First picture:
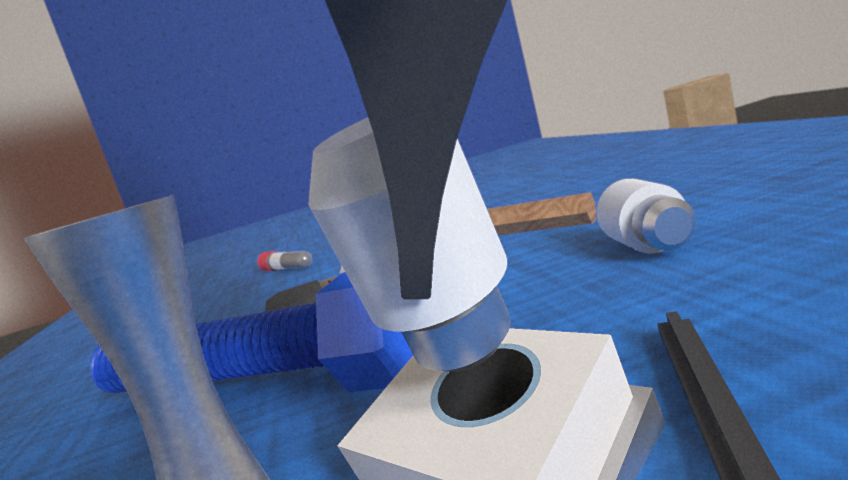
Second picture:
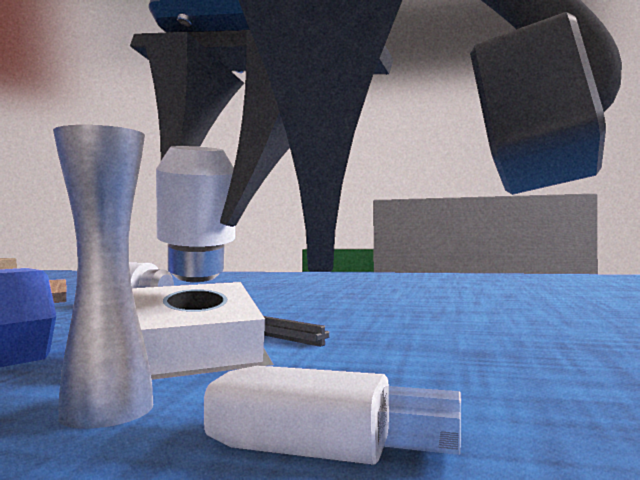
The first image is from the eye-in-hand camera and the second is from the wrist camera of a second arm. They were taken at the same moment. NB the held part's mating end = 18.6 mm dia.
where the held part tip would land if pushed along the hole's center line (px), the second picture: (195, 299)
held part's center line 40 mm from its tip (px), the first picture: (371, 147)
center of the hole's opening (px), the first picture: (484, 382)
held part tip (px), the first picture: (467, 346)
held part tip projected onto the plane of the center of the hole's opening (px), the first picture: (484, 382)
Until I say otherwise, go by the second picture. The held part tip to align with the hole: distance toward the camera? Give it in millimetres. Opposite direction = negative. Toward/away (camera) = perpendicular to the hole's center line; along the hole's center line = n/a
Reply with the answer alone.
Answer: 0
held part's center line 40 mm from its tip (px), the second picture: (197, 158)
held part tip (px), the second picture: (196, 276)
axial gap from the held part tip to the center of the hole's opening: 9 mm
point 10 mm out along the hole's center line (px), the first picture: (464, 340)
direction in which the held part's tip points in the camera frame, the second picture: [-0.07, 0.97, 0.23]
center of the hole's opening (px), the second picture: (195, 299)
